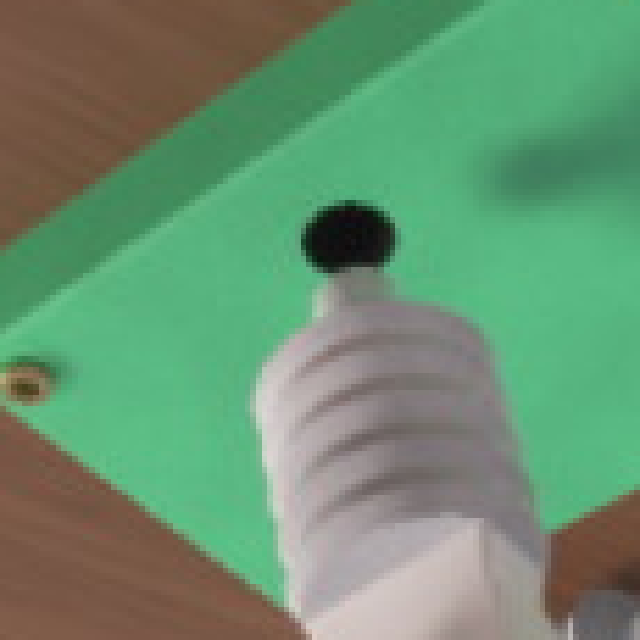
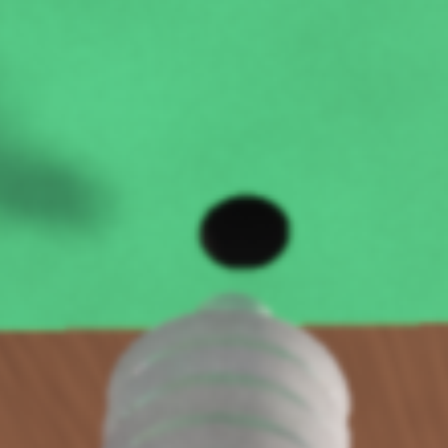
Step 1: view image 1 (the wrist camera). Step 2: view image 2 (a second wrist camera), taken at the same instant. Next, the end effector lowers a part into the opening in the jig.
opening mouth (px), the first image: [349, 241]
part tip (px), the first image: [357, 300]
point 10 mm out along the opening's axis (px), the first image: [357, 311]
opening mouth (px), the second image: [244, 233]
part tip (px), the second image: [232, 325]
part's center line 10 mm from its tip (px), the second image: [228, 391]
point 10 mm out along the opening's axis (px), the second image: [246, 298]
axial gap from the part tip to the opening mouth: 11 mm
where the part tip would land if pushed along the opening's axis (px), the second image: [230, 251]
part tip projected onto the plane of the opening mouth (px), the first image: [347, 219]

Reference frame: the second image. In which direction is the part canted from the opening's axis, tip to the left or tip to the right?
right

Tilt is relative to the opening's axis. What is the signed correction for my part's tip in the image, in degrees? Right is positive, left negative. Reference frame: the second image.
-3°

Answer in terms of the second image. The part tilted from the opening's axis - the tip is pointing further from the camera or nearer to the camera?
further

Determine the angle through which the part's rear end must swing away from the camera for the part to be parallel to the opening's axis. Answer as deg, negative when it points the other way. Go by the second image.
+3

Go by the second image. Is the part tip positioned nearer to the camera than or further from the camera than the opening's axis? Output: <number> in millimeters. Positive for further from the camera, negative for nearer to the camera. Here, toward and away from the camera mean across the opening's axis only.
+2

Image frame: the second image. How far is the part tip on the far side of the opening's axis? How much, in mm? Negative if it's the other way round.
+2
